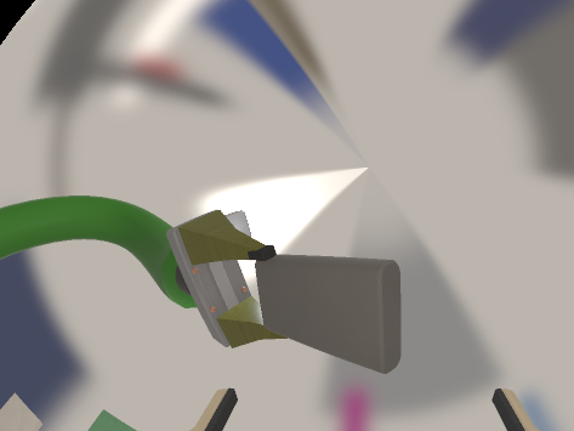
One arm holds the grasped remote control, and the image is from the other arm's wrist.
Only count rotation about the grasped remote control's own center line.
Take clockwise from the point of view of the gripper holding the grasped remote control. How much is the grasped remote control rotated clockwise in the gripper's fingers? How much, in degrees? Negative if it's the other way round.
-15.1
